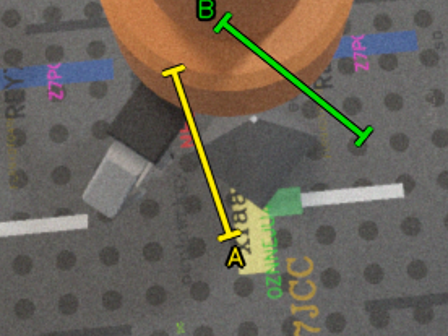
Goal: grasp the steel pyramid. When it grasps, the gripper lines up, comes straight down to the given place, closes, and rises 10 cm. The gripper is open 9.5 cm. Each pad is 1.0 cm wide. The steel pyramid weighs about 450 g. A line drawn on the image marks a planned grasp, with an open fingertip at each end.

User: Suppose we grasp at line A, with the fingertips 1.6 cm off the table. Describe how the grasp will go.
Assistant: It slips out as the fingers close.
